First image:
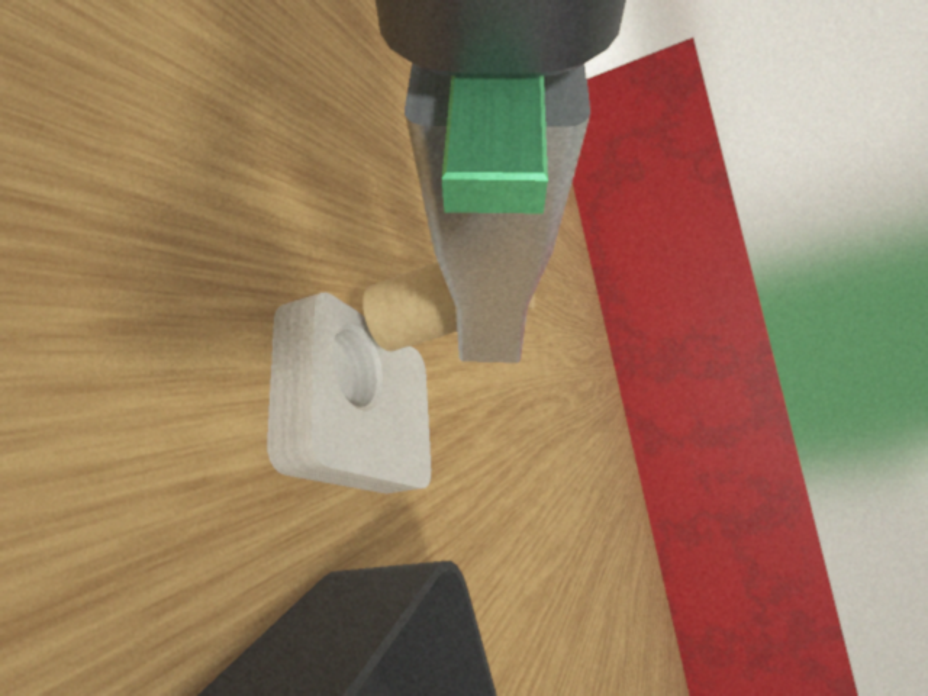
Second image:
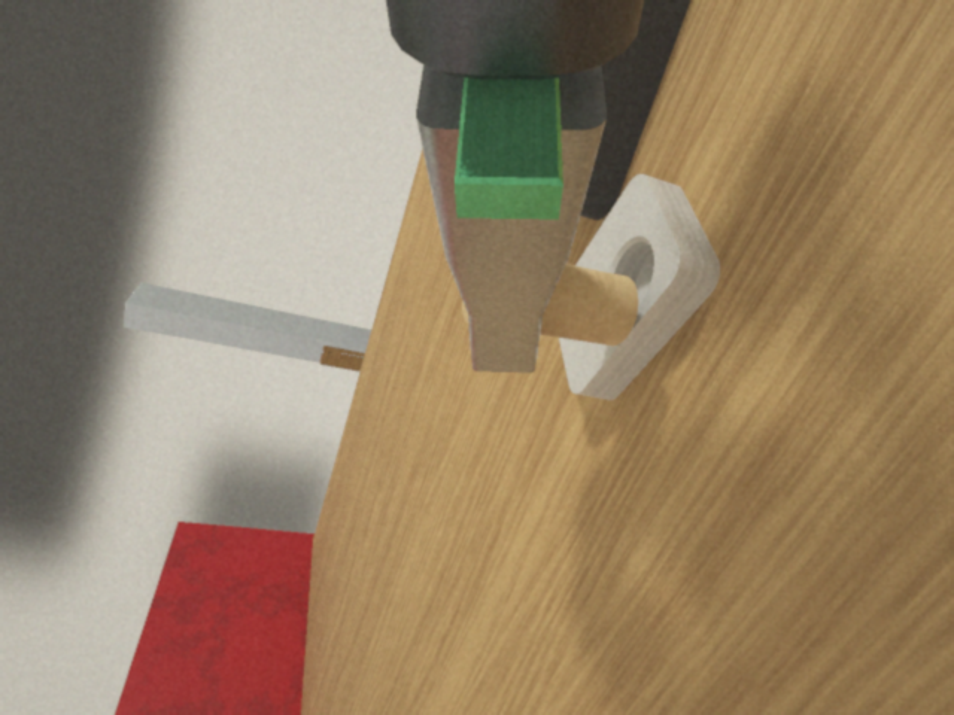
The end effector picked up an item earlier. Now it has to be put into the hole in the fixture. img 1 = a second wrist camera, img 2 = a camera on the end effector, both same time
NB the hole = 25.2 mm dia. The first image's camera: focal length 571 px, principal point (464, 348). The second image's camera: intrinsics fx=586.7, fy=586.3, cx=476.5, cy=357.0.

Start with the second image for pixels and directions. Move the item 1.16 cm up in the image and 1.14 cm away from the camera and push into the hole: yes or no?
No. Tilt the item's back end 3 degrees up in the image and 2 degrees away from the camera, pivoting on its tip. Then make that move, and push it straight in.
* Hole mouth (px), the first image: (359, 367)
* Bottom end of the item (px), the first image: (381, 318)
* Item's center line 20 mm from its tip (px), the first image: (436, 300)
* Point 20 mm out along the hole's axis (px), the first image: (415, 353)
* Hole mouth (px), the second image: (628, 277)
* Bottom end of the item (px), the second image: (616, 311)
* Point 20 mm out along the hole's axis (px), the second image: (576, 263)
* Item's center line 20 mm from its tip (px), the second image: (561, 300)
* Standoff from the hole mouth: 0.72 cm
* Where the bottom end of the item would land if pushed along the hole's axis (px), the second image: (635, 315)
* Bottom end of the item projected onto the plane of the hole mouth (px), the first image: (363, 323)
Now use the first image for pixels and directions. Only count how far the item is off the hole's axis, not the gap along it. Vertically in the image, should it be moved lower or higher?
Lower
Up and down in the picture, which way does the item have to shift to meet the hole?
Down
